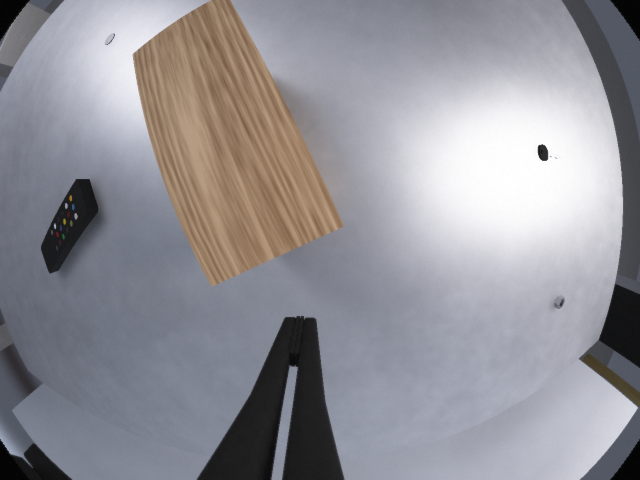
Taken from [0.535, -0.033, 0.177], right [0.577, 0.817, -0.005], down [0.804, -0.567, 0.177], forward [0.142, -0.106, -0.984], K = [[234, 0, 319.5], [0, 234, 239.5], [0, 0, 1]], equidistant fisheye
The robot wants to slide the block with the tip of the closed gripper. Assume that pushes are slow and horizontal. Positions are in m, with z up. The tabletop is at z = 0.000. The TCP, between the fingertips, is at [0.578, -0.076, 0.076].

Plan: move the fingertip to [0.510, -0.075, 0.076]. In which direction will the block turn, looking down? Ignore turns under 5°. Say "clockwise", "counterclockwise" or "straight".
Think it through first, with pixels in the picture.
The push goes from [300, 322] to [216, 208].
In the picture, it goes mostly up.
The center of mass is at [241, 135]. Projected to the push's height, it's at [222, 121].
The push's line passes left of the center of mass.
Pushing up, left of the center of mass, turns it clockwise.
Answer: clockwise
